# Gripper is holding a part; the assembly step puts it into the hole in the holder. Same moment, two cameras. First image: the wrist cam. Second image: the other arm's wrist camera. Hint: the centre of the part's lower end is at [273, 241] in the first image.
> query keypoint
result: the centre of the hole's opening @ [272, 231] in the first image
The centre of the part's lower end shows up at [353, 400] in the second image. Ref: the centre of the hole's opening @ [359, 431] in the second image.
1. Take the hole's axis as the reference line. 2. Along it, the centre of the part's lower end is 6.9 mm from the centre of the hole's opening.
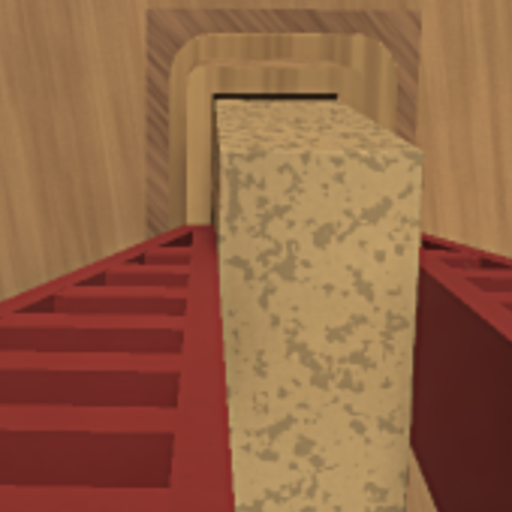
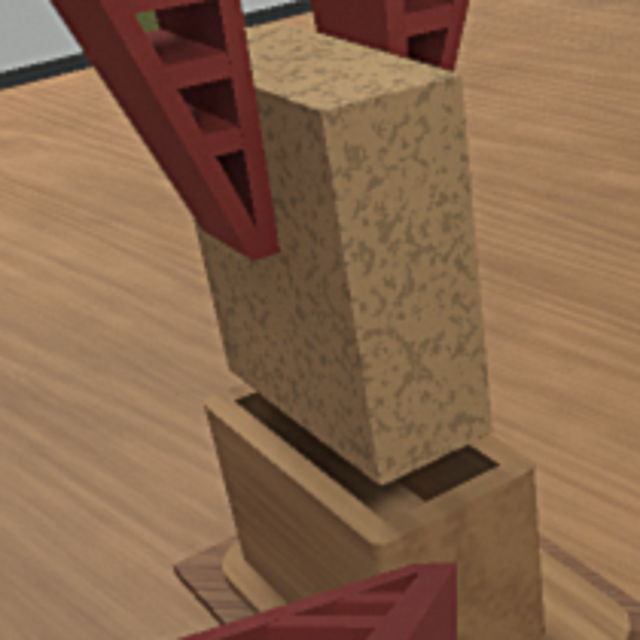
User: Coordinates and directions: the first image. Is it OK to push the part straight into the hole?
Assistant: Yes. It's lined up and straight, so push it straight in.

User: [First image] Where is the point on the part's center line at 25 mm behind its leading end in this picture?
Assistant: [285, 282]

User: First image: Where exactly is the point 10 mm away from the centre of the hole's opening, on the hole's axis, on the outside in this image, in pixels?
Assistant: [276, 245]

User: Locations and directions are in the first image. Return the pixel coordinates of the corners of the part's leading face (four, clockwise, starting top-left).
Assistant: [214, 99], [339, 101], [329, 376], [211, 374]

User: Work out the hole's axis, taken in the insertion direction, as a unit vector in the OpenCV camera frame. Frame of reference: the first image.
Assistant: [0.02, -0.15, 0.99]

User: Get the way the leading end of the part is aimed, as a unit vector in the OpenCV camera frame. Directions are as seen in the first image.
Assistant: [0.02, -0.15, 0.99]

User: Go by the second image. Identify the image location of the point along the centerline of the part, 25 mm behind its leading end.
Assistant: [332, 274]

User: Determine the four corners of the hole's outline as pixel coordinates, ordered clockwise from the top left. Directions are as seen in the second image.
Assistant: [233, 400], [338, 358], [501, 464], [386, 522]

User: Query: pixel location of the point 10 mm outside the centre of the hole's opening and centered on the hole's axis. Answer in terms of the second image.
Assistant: [351, 384]

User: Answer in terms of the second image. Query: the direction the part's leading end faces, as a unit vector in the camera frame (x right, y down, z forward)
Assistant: [0.05, 0.83, 0.55]

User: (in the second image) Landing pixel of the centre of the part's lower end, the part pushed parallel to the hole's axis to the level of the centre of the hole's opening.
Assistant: [358, 431]

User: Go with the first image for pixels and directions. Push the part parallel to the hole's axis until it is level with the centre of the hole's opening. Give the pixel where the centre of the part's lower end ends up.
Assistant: [270, 232]

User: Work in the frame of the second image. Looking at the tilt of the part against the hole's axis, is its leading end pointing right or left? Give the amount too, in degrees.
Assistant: 0 degrees
